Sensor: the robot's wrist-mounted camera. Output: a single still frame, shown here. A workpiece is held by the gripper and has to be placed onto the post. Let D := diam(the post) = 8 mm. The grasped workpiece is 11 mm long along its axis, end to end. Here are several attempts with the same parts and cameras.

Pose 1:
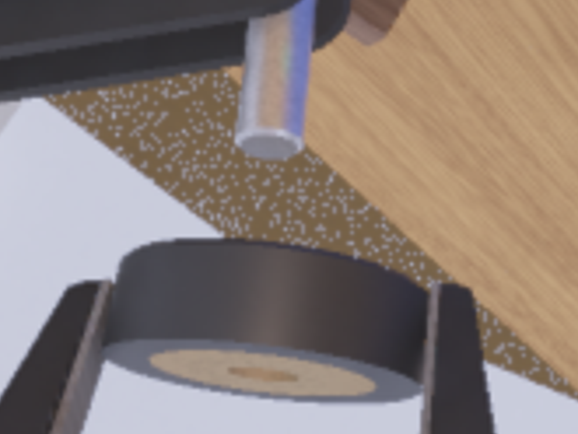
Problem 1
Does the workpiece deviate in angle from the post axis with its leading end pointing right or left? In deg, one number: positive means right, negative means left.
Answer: 4

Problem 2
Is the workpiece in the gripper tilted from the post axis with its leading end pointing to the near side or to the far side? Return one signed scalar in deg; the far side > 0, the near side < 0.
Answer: -7

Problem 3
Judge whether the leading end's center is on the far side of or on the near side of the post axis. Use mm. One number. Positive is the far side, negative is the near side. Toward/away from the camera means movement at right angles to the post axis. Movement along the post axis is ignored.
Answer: 8.9

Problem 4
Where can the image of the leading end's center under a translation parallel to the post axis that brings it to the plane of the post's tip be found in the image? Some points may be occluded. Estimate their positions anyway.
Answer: (288, 180)

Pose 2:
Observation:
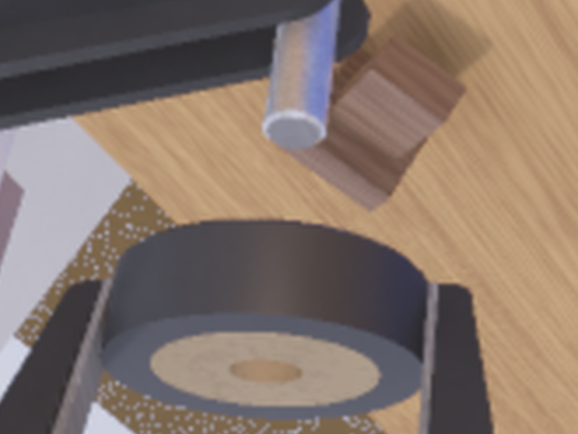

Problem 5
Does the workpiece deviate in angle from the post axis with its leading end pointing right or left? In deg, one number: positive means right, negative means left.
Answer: -1

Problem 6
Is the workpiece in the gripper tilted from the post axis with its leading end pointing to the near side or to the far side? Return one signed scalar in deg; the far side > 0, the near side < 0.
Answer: -8

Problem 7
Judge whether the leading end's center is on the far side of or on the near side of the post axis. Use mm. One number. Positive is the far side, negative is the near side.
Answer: 1.5

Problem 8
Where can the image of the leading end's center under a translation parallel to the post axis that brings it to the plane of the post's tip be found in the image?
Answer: (294, 140)

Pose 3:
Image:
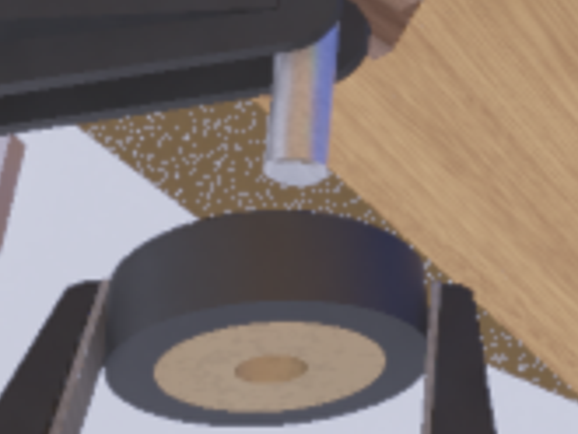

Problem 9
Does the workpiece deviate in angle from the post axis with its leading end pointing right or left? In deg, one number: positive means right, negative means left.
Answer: -6

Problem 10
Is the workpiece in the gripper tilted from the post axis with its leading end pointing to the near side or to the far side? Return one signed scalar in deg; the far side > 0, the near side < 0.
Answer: 6

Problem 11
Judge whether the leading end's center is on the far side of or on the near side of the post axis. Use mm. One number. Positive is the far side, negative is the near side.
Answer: -2.1

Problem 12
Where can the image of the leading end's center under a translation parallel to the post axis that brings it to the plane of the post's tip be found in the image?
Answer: (281, 166)

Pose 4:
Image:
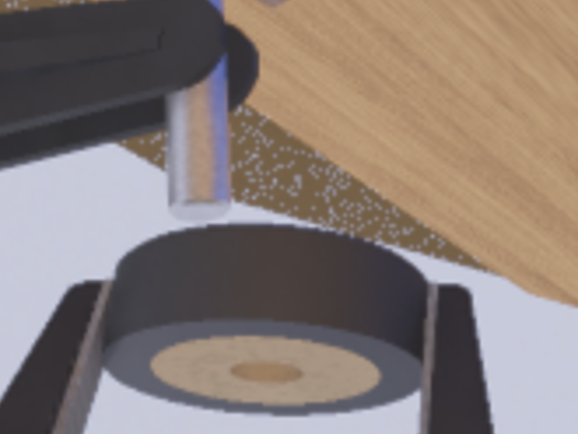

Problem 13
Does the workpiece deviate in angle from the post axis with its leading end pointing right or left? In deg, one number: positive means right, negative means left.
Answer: 8

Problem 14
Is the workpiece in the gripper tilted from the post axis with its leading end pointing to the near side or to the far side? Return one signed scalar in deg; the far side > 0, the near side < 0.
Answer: 3

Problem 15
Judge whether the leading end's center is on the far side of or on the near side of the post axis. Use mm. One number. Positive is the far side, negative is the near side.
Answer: -9.6

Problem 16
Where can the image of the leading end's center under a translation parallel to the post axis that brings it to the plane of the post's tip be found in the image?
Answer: (270, 182)

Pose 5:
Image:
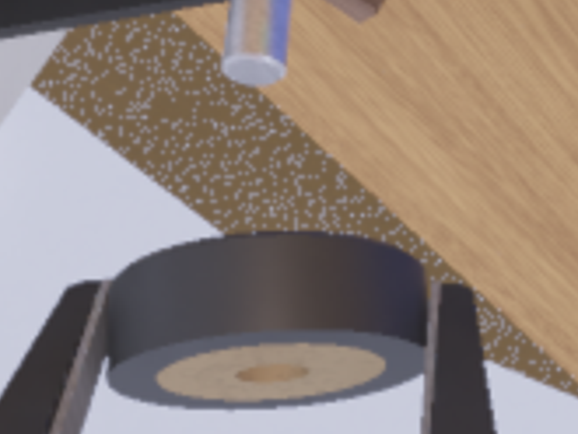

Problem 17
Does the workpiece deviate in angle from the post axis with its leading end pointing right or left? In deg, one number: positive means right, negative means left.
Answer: -7

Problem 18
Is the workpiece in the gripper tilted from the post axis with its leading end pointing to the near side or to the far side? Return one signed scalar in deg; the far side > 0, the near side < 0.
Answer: -3

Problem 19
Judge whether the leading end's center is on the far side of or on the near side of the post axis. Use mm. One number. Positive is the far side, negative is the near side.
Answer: 2.9

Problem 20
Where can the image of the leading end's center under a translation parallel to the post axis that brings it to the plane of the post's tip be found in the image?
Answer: (289, 87)

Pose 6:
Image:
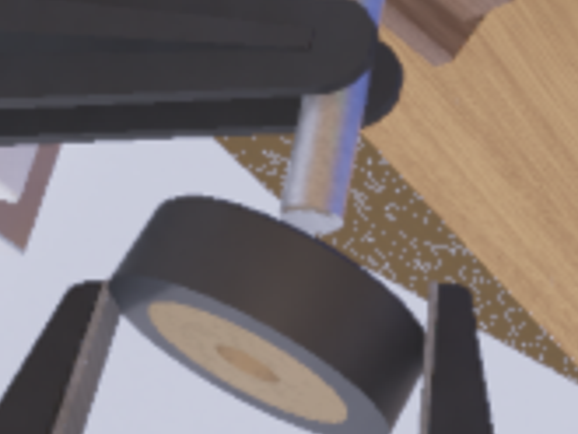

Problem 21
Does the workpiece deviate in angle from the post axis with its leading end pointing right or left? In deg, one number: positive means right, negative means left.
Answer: 18

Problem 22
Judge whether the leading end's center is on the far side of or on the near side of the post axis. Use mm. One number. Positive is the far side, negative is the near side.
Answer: -1.3

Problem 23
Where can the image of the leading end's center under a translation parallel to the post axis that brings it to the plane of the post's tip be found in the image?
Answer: (309, 217)

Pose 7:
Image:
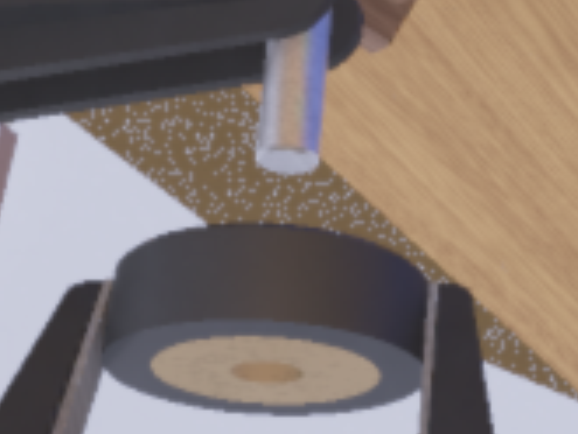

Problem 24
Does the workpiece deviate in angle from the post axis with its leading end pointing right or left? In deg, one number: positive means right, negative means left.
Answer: 0

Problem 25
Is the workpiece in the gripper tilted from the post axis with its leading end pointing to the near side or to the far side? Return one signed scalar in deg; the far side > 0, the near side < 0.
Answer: 0

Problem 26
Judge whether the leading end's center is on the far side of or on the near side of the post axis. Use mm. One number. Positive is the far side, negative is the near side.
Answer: 0.0

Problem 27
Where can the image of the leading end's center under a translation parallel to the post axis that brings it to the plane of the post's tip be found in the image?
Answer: (286, 162)

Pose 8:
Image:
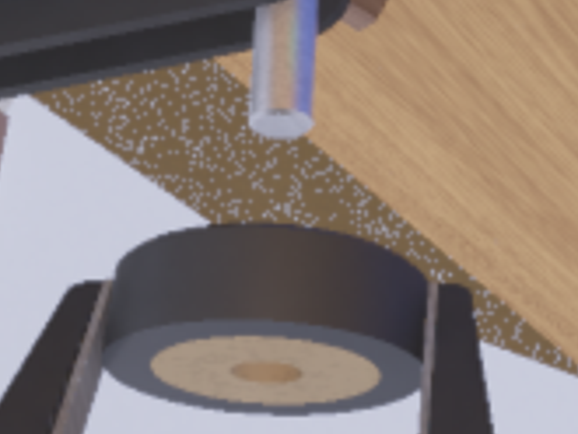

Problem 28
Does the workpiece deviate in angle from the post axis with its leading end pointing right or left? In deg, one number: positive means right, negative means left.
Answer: 2

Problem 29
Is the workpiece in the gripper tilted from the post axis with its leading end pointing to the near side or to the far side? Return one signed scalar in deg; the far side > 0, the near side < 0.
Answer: 0

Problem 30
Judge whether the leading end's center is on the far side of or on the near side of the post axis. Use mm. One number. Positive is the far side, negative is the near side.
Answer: 1.5

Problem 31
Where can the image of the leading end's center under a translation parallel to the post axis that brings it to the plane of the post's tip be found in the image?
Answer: (283, 132)
